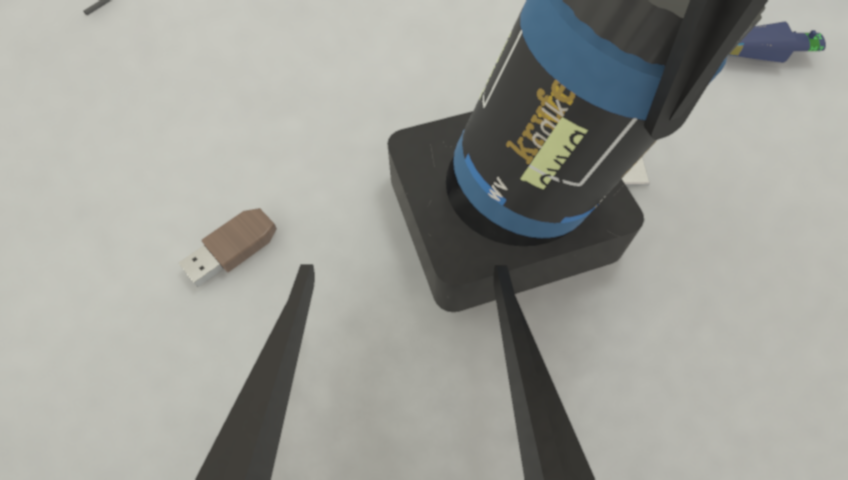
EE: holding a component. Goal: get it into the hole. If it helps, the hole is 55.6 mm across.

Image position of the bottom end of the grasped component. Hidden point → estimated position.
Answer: [520, 178]
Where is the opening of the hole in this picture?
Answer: [517, 183]
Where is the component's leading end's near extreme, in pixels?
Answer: [510, 229]
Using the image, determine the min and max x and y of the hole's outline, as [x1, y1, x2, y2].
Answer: [445, 128, 590, 246]
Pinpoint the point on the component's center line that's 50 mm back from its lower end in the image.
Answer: [591, 74]
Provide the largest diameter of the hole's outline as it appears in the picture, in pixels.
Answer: 146 px
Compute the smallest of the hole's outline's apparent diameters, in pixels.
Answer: 116 px
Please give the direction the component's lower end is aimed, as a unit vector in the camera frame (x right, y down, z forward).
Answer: [-0.27, 0.52, 0.81]
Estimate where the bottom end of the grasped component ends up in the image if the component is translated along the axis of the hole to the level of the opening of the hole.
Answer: [518, 189]
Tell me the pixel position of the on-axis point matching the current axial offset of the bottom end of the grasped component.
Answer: [520, 172]
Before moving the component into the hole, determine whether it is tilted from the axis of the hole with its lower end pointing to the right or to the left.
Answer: left
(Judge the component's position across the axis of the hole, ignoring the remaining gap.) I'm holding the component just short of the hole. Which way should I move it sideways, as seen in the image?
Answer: Left.
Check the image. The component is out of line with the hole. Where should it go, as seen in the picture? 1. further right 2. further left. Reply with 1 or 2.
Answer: 2
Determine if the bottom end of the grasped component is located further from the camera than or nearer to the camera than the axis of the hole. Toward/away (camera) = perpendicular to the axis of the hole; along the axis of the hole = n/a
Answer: nearer
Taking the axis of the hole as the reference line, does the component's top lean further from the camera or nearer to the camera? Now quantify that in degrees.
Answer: further, 8°
